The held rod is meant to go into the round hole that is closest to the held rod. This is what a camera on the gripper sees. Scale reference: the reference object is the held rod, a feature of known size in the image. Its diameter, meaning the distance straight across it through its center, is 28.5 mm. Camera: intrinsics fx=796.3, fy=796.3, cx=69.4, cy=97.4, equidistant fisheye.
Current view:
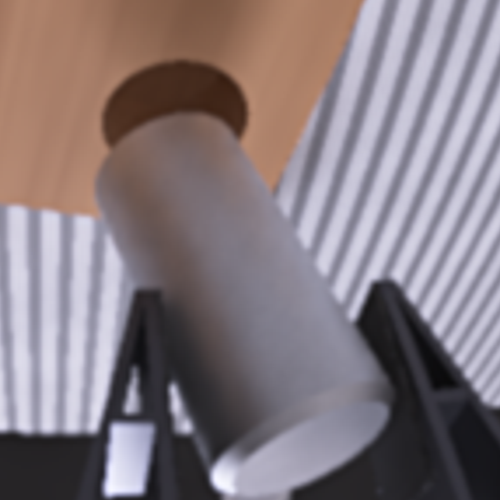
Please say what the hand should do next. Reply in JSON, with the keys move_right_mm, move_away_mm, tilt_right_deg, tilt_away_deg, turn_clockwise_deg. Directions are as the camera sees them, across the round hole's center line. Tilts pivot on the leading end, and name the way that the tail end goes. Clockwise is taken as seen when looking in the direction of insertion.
{"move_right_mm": 3.5, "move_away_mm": -0.7, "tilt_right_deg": -15, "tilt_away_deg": -3, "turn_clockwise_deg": 0}

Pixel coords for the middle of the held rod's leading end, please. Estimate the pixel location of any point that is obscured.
x=163, y=167

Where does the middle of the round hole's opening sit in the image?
x=175, y=121

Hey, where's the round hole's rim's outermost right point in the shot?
x=249, y=110

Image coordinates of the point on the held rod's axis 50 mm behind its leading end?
x=279, y=388

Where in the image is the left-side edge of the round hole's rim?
x=102, y=132

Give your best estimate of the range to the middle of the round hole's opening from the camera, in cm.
15.7 cm

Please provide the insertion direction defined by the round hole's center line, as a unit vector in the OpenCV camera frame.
[0.00, -0.61, 0.79]

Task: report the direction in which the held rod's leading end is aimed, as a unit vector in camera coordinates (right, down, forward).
[-0.27, -0.59, 0.76]

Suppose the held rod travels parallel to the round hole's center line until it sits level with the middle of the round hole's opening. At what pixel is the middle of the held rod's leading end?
x=158, y=126

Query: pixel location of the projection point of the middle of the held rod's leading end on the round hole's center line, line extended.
x=182, y=161

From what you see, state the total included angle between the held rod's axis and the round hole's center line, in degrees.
15.4 degrees
